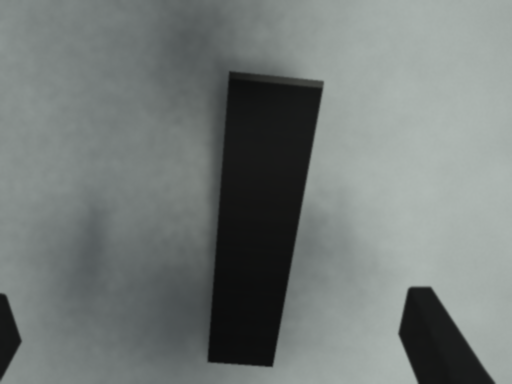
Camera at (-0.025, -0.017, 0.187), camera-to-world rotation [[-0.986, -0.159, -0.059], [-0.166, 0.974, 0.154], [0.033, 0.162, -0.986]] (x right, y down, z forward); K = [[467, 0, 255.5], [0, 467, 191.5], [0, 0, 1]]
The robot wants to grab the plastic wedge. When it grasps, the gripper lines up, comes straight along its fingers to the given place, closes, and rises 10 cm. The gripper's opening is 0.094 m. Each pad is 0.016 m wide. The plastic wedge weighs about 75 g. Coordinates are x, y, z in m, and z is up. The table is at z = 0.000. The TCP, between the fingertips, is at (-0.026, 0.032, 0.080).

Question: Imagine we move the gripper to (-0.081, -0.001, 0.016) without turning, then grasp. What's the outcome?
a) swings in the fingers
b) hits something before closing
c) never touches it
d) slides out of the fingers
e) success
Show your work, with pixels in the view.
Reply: Open fingertips: (253, 184) and (502, 181)
Their height above the table: 0.016 m
Way in: a finger hits the plastic wedge at (255, 188).
Answer: b

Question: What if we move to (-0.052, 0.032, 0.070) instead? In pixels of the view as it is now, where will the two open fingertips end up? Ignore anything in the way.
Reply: (132, 317) and (482, 310)
